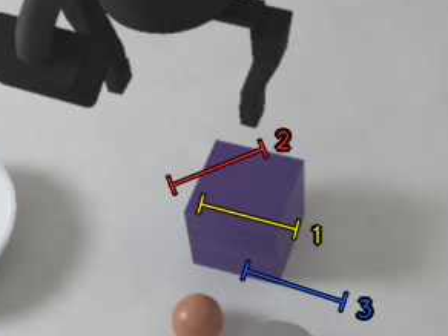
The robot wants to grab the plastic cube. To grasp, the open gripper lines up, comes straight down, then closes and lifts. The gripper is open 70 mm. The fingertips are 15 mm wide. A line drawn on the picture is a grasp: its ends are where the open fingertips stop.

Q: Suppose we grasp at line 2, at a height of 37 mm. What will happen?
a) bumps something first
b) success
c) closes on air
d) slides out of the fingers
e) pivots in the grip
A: d
